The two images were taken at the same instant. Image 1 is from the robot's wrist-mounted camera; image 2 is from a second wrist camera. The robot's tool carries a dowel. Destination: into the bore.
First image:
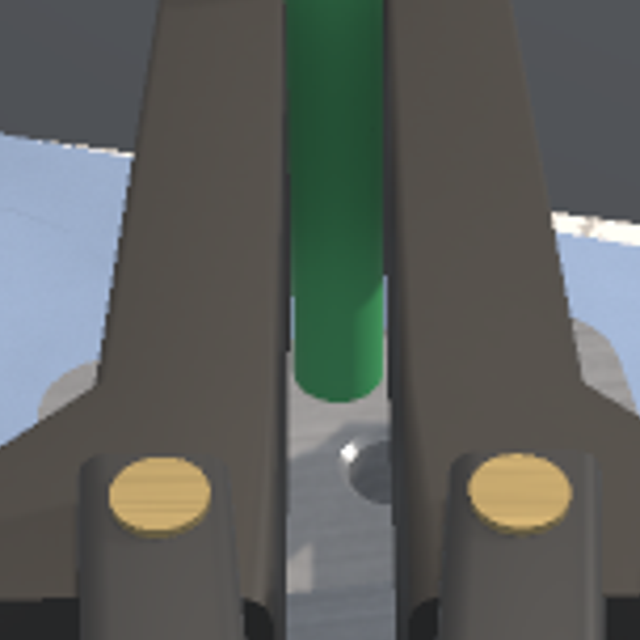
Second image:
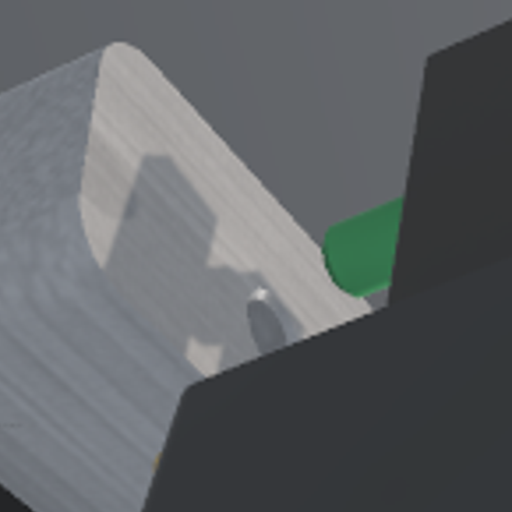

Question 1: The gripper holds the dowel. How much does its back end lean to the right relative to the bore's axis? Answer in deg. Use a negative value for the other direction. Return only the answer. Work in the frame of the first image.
0.0
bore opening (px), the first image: [393, 466]
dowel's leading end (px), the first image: [338, 380]
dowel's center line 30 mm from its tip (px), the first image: [334, 27]
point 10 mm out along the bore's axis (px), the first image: [393, 362]
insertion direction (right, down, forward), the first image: [0.02, 0.80, 0.60]
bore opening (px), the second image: [274, 333]
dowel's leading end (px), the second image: [336, 265]
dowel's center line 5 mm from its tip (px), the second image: [391, 243]
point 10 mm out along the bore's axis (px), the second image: [379, 291]
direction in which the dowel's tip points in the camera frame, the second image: [-0.89, 0.36, 0.28]
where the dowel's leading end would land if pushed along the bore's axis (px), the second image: [248, 301]
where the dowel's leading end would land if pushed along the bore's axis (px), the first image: [339, 466]
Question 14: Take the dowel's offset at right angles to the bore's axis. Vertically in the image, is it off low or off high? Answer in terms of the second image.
High
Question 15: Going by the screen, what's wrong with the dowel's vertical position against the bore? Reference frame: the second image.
It's high
